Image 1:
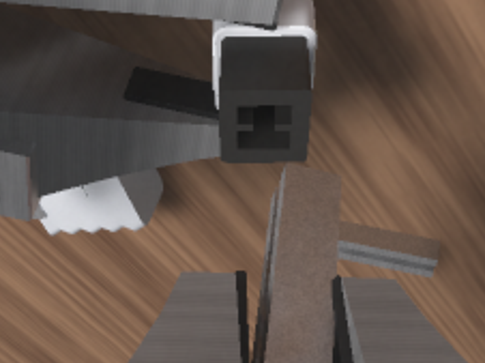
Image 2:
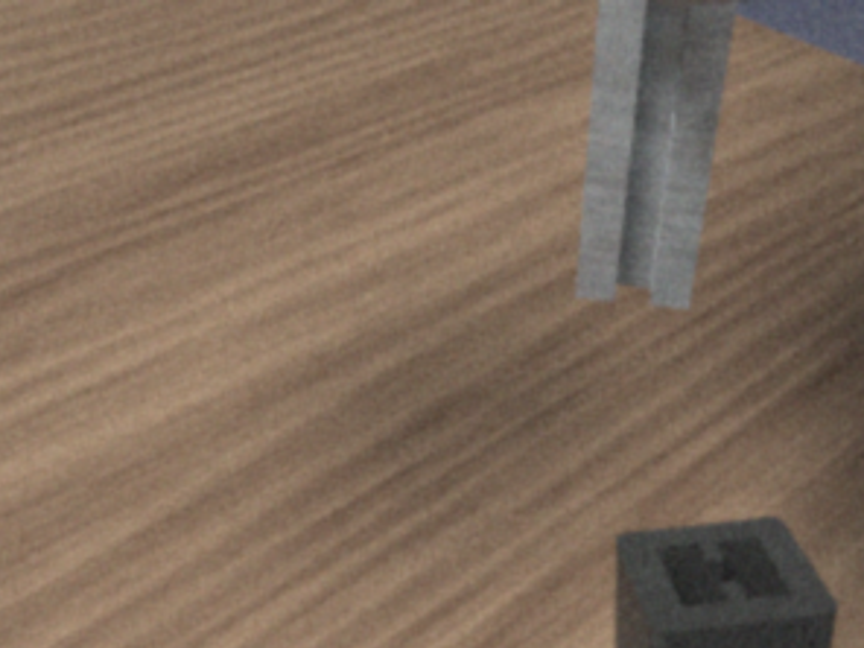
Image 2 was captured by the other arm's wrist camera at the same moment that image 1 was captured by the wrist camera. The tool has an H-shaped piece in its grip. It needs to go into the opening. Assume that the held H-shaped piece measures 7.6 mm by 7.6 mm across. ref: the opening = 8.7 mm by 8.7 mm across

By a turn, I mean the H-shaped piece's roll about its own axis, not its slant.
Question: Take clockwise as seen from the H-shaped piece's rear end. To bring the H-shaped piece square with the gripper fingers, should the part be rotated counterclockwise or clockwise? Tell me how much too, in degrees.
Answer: counterclockwise, 9°

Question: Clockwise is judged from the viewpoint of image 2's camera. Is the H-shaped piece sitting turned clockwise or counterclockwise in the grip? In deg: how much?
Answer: clockwise, 9°
